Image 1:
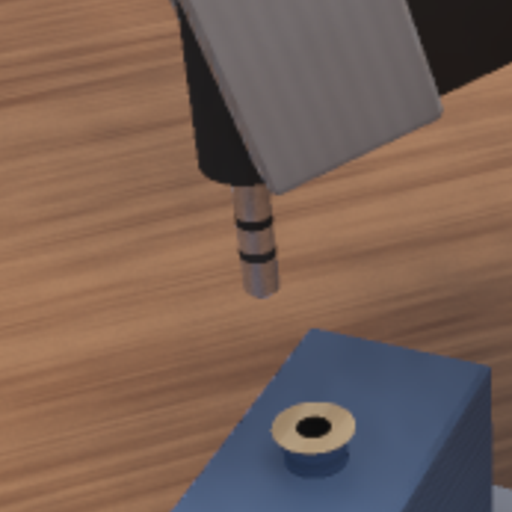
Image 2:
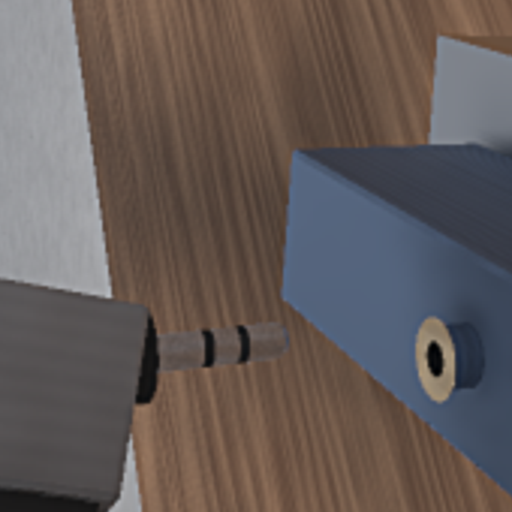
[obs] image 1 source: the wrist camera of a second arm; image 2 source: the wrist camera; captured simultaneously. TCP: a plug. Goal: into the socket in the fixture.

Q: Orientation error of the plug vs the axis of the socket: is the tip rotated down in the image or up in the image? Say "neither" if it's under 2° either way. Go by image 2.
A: neither
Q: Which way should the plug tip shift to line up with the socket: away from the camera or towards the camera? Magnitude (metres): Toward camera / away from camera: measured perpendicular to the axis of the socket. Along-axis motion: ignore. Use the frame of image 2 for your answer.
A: 0.000 m
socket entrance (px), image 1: (313, 427)
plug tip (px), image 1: (262, 291)
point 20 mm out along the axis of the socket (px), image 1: (297, 260)
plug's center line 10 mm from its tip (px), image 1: (251, 199)
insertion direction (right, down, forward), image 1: [-0.01, 0.72, 0.69]
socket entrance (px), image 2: (435, 359)
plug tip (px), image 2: (283, 339)
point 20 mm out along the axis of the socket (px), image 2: (256, 381)
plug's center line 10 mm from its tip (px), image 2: (186, 350)
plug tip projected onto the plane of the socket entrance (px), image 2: (431, 323)
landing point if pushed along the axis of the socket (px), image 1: (277, 429)
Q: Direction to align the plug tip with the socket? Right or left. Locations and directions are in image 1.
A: right
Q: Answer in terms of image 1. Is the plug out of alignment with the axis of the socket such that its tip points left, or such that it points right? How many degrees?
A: 0°
